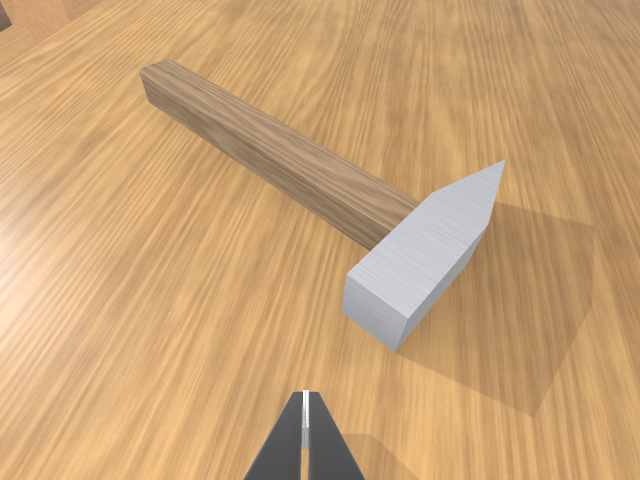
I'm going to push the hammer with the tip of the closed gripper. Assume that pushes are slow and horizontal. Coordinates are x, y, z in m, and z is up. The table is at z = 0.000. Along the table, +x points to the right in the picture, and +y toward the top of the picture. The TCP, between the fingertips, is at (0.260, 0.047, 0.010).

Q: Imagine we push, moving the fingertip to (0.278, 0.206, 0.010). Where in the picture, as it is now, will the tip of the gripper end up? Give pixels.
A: (341, 138)

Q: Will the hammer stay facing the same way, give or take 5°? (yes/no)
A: no

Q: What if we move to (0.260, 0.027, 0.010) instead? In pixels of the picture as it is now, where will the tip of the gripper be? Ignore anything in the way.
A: (304, 461)

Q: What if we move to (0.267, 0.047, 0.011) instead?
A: (324, 399)

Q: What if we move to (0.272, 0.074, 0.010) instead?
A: (336, 331)
